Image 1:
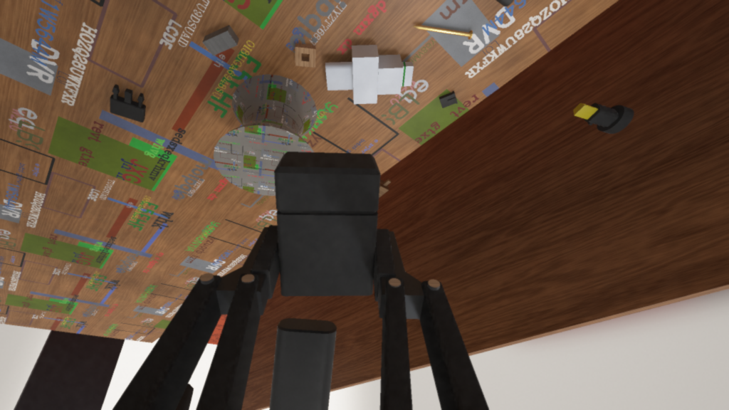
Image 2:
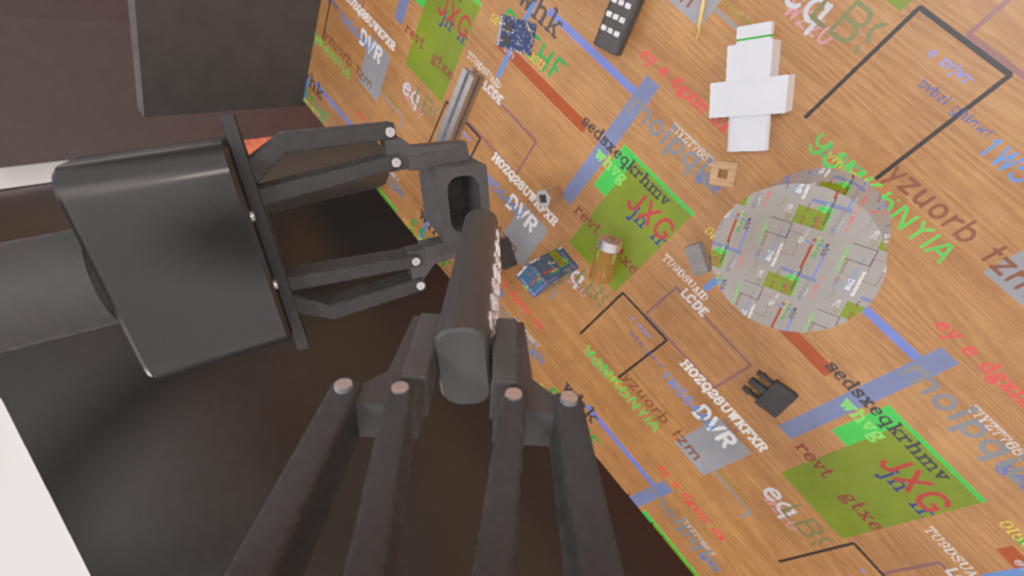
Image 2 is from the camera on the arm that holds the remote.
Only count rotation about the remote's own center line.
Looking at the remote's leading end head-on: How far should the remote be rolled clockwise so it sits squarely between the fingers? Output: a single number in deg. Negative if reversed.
-7
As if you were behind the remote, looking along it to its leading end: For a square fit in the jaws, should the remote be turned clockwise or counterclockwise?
Clockwise
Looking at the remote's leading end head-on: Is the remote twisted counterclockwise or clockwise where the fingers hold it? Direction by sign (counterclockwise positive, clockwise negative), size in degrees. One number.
-7
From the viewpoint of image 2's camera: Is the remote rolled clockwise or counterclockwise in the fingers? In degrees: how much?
Counterclockwise, 7°
